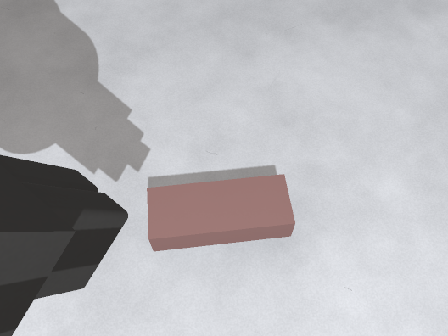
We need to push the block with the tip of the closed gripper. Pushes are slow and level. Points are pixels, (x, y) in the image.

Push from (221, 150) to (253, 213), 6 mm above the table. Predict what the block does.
It slides, and turns clockwise by about 40° (seen from above).
